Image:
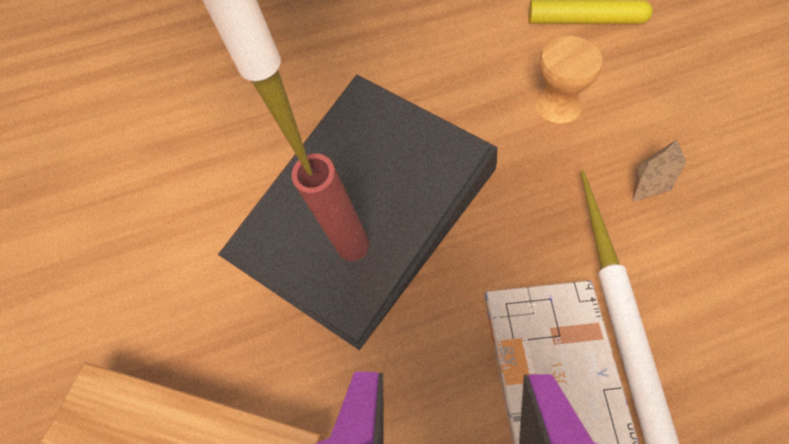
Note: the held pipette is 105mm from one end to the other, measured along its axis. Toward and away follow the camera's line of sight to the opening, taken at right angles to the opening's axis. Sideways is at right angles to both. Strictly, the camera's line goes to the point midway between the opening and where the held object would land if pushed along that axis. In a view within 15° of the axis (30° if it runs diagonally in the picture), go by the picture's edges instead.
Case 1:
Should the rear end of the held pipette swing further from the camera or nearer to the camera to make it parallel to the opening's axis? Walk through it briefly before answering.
If it were straight, the held pipette would be seen about 30° from end-on
It's seen about 37° from end-on
Its rear end leans 37 - 30 = 7° further from the camera, so its leading end points nearer to the camera
=> nearer
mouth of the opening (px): (312, 173)
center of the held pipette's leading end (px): (310, 173)
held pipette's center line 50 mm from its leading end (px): (249, 43)
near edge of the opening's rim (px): (320, 185)
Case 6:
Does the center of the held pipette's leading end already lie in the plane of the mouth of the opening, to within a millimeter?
yes
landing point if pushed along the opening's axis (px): (310, 173)
